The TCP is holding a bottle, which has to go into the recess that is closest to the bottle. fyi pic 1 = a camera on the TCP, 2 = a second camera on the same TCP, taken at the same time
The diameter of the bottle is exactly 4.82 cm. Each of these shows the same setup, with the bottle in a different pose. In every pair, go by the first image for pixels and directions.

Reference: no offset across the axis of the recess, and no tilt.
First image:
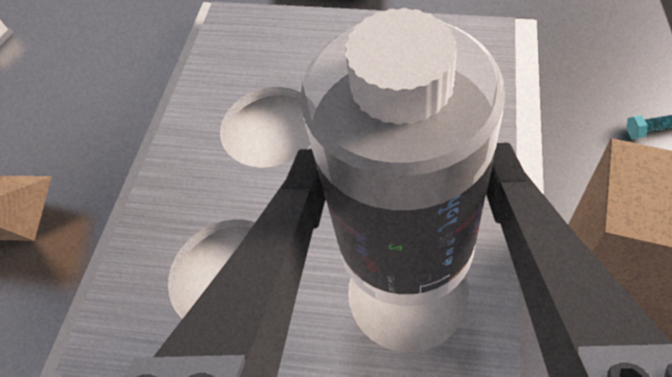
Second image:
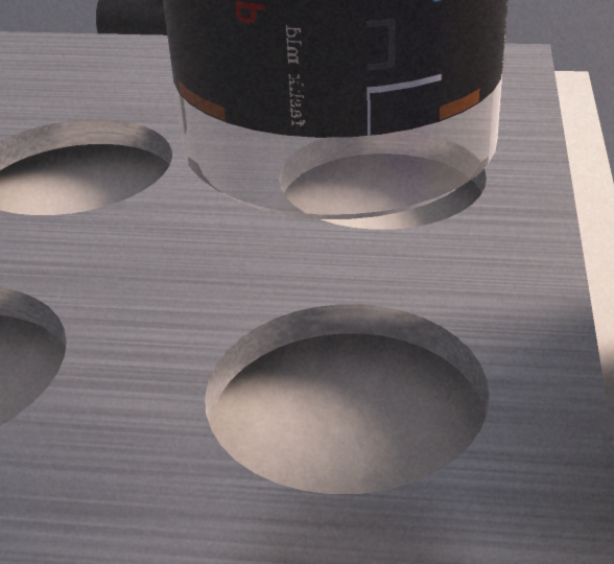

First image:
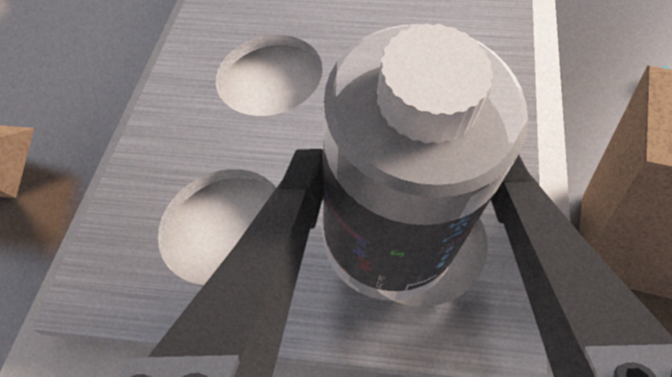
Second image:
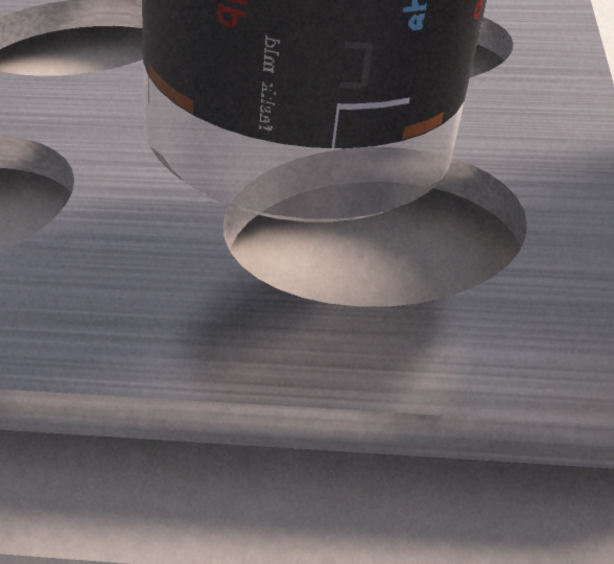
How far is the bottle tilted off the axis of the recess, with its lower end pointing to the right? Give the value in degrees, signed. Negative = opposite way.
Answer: -8
